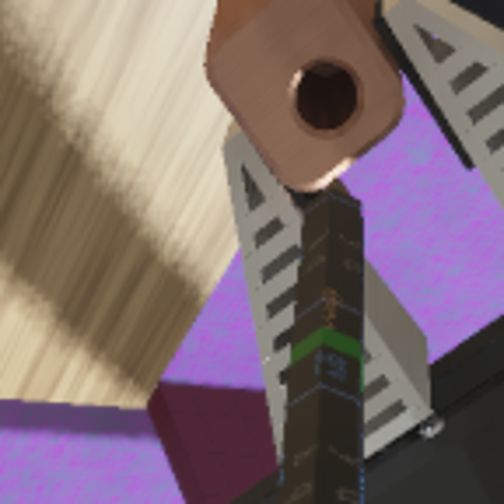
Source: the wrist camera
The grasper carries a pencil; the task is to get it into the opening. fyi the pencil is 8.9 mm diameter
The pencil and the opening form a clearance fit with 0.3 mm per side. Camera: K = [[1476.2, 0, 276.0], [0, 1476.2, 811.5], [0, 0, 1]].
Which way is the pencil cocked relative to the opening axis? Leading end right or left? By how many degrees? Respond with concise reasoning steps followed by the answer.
Leading end at (336, 179)
50 mm back along its center line: (329, 330)
If it were straight, that would be at (338, 318)
The difference has a component of 9.0 px left
At about 8.65 px/mm, that's 9.0 / 8.65 = 1.0 mm
Its rear end leans asin(1.0 / 50) = 1° that way, so its leading end points right
Answer: right, 1°

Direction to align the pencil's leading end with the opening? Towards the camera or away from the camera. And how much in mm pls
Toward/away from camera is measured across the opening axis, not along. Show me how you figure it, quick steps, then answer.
Leading end at (336, 179), opening at (326, 99)
Gap along the axis ≈ 23.7 mm
Pushed straight in, it lands at (335, 129)
Its miss has a component of 30.5 px away from the camera
Scale that way ≈ 7.0 px/mm
Offset = 30.5 / 7.0 = 4.4 mm
Answer: towards, 4.4 mm

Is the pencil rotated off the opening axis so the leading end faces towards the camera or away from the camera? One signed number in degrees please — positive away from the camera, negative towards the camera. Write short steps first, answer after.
Leading end at (336, 179)
50 mm back along its center line: (329, 330)
If it were straight, that would be at (338, 318)
The difference has a component of 12.2 px away from the camera
At about 8.43 px/mm, that's 12.2 / 8.43 = 1.4 mm
Its rear end leans asin(1.4 / 50) = 2° that way, so its leading end points towards the camera
Answer: -2
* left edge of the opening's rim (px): (294, 99)
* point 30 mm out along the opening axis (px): (326, 160)
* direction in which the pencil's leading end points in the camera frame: [0.05, -0.67, 0.74]
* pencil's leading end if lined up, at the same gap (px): (326, 146)
